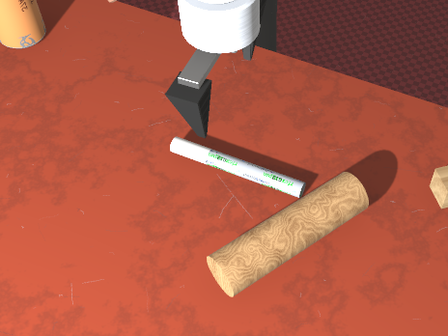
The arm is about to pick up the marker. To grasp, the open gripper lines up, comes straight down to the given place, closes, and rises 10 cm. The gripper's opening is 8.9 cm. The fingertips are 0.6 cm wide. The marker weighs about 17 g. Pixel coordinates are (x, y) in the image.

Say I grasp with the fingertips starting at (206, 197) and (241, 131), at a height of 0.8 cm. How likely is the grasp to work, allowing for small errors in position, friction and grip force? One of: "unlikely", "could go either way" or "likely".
likely
